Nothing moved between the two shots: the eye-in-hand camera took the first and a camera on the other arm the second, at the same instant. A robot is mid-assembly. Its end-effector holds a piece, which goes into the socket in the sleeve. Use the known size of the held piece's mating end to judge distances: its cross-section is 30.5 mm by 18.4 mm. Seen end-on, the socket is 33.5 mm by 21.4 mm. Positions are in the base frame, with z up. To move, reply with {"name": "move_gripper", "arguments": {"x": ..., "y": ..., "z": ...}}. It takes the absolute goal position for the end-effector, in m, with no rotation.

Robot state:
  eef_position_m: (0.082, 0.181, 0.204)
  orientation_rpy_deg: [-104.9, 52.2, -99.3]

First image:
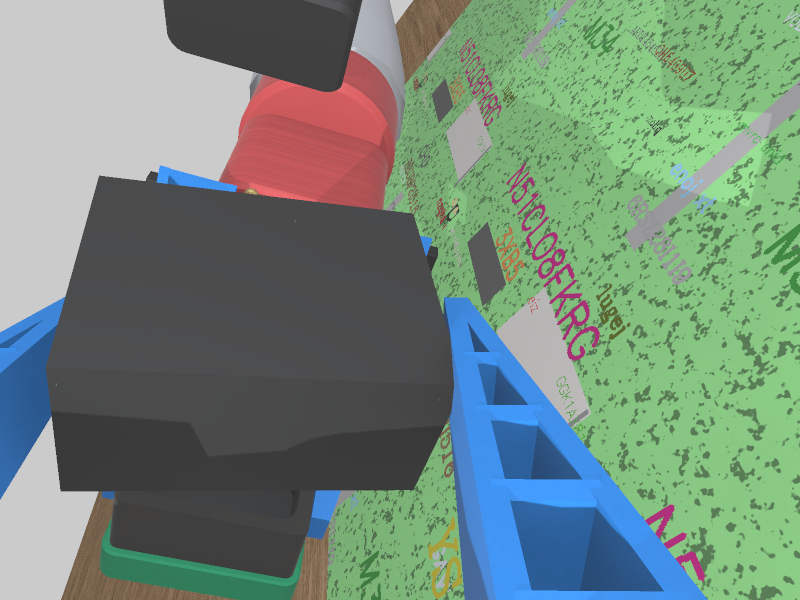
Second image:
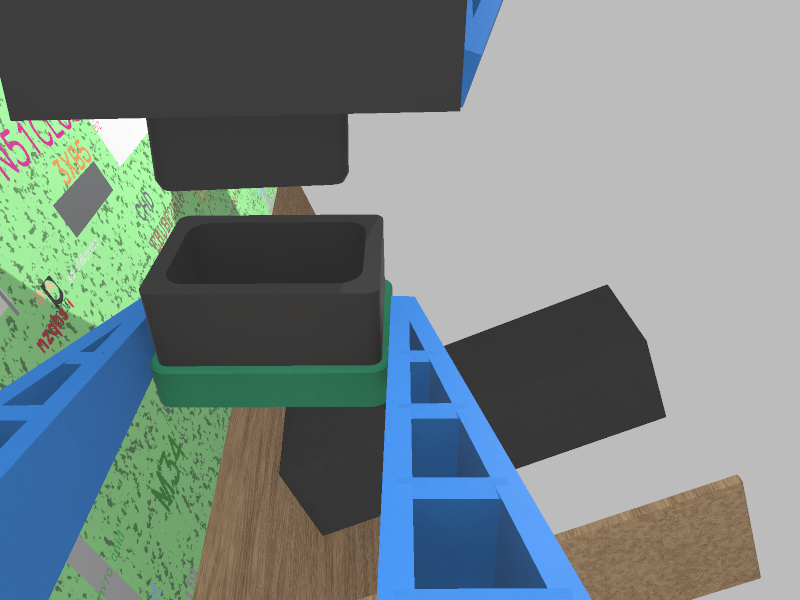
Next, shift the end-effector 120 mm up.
{"name": "move_gripper", "arguments": {"x": 0.082, "y": 0.181, "z": 0.324}}
